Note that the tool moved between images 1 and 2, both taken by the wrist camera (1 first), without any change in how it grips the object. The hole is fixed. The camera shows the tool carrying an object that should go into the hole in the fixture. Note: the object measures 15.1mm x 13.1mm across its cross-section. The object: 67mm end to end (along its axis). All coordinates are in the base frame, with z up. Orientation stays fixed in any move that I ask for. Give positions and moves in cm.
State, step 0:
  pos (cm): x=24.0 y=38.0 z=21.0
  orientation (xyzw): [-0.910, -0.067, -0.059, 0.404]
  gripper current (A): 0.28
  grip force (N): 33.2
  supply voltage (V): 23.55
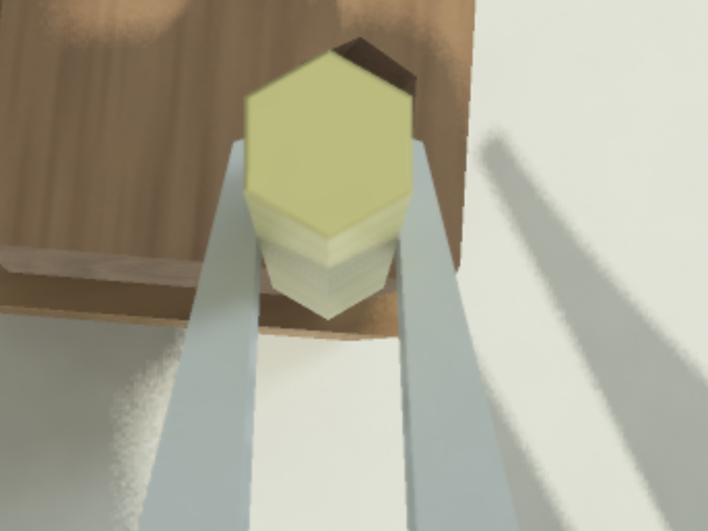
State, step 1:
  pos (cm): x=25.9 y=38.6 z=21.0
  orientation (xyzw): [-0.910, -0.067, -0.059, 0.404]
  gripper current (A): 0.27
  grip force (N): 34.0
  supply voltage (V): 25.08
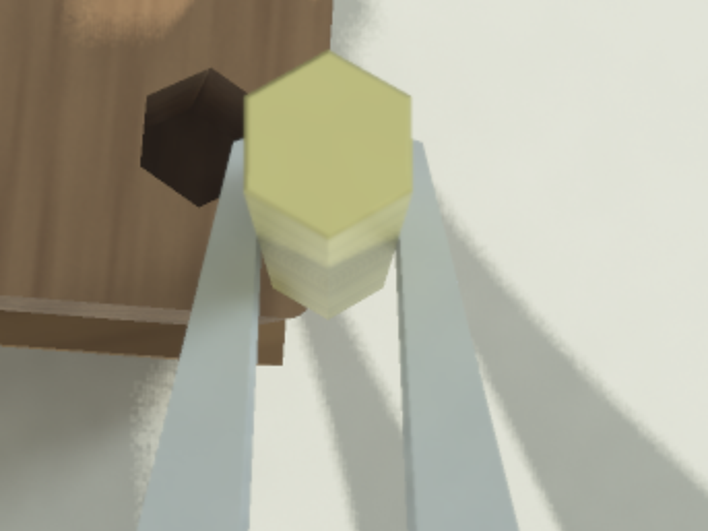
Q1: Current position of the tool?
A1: x=25.9 y=38.6 z=21.0
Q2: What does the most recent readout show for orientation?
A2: [-0.910, -0.067, -0.059, 0.404]
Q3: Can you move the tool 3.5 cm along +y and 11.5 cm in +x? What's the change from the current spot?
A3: x=11.5 y=3.5 z=0.0
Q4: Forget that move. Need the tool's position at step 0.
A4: x=24.0 y=38.0 z=21.0
